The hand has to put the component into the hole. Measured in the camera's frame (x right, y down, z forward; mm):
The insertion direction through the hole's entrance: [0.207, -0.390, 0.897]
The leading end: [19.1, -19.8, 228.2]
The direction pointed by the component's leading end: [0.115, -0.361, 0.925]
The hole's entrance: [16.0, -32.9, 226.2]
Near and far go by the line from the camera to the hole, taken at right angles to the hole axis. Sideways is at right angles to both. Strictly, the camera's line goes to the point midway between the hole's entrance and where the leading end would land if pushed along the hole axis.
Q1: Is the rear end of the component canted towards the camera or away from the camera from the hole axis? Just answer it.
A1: towards
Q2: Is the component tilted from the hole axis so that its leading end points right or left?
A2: left
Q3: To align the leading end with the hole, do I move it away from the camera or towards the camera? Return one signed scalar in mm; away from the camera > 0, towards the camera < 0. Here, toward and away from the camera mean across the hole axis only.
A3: -10
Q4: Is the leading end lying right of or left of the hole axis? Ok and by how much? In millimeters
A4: right, 8 mm
